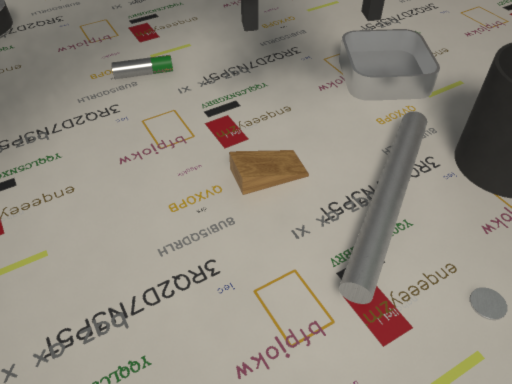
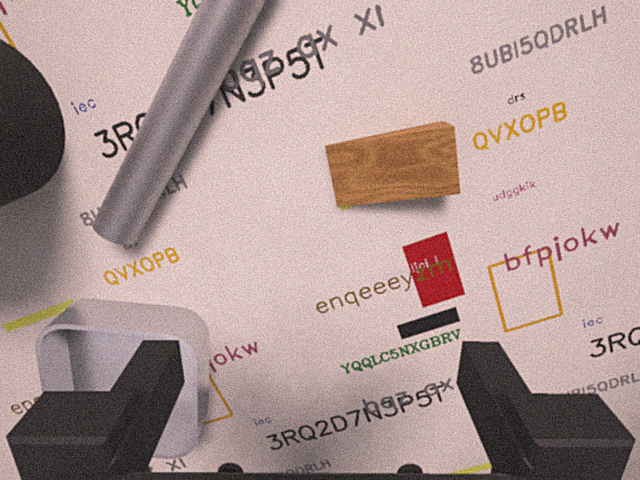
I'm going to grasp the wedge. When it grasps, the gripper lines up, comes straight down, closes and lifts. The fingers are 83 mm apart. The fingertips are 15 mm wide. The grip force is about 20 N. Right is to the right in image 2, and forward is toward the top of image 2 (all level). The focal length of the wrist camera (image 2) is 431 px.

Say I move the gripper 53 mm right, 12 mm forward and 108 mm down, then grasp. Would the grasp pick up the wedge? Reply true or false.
false
